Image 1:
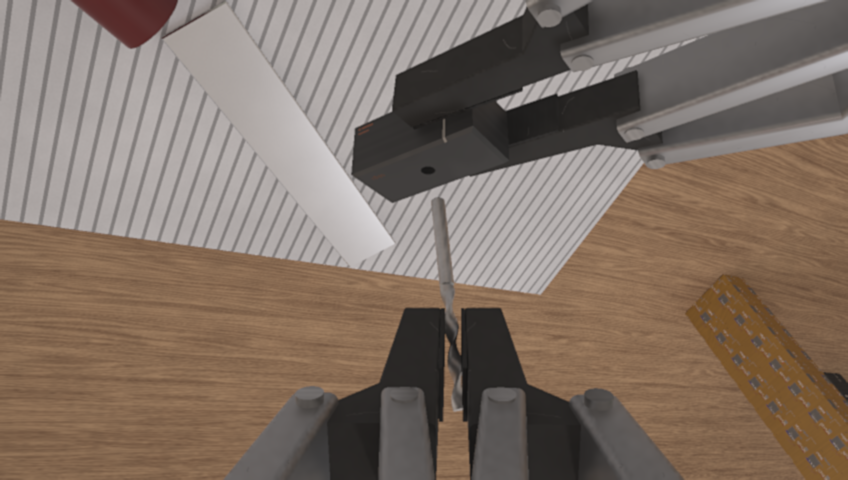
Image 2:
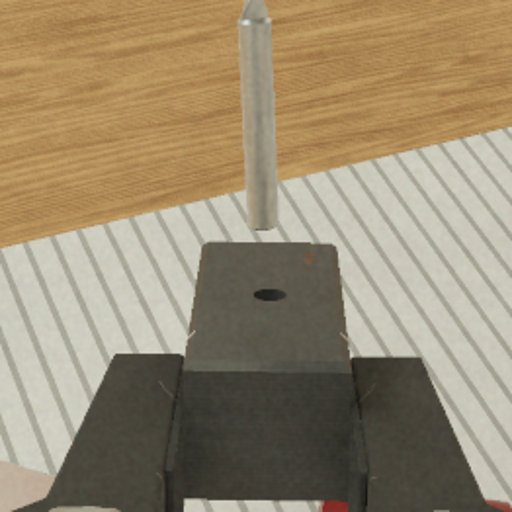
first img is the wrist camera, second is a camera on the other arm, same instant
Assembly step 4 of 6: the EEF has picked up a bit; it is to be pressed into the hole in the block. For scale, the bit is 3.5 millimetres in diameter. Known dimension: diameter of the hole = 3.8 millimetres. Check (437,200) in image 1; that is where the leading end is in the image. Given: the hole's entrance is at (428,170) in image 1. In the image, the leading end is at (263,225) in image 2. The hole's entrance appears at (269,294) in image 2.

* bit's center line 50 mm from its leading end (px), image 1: (459,398)
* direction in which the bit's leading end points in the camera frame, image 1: [-0.08, -0.88, 0.47]
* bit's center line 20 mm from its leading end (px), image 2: (255,50)
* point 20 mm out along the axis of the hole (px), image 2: (271,125)
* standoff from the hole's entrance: 9 mm
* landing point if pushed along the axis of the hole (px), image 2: (262,303)
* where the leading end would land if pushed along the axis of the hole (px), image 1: (438,168)
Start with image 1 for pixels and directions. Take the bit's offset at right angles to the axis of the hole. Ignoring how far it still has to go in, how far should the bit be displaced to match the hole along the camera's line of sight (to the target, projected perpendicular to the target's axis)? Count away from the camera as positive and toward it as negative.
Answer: +1 mm
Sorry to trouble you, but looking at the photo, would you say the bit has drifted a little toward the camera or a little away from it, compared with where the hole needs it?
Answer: toward
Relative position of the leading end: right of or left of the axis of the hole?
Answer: right
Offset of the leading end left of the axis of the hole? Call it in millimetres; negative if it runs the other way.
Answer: -3
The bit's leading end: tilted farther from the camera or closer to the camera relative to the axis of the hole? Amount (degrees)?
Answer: farther, 1°
